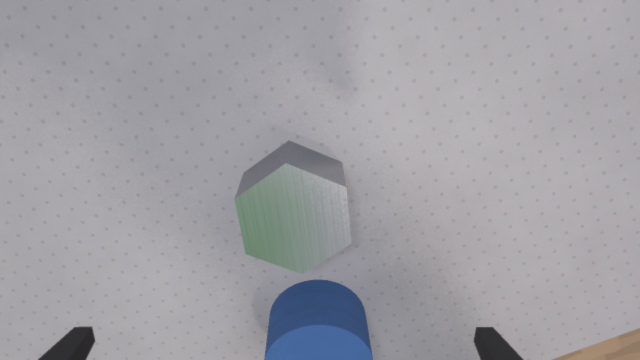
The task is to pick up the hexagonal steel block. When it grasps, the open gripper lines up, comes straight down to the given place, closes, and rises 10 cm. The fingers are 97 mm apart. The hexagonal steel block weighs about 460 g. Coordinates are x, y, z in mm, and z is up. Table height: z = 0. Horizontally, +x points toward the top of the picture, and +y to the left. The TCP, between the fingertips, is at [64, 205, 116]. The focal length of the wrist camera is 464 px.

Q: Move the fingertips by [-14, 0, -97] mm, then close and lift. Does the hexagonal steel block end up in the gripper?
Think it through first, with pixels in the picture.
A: Open fingertips: [189, 208] and [401, 210]
Their height above the table: 19 mm
Way in: clear.
The fingers overlap it by 10 mm from their tips.
Width at the pads: 49 mm
Once gripped, the pads press on it about 5° from head-on.
Weight: about 460 g
Center of mass: [295, 206], 1 mm horizontally from the middle of where it's gripped
The pads can hold that.
Answer: Yes.
